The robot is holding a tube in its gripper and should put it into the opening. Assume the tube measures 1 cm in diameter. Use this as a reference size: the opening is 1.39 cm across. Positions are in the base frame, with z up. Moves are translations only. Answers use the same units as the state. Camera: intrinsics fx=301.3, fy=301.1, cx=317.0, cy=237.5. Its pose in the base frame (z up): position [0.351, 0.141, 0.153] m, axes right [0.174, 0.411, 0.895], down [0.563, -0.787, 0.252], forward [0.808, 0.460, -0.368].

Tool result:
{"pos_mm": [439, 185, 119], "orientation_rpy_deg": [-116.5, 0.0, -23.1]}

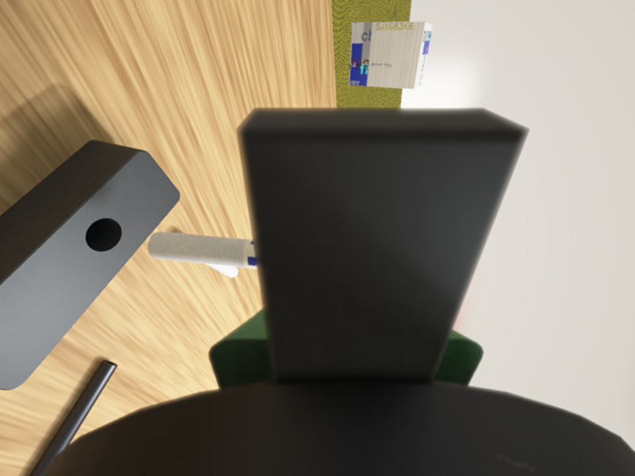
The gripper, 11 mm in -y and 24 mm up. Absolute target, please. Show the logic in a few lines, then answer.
Now at [439, 185, 119]
Move by [0, -11, 24]
x: 439 + 0 = 439
y: 185 - 11 = 174
z: 119 + 24 = 143
So: [439, 174, 143]
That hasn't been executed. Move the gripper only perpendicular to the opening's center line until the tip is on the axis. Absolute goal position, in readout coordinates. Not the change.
[441, 182, 119]
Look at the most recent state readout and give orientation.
[-116.5, 0.0, -23.1]
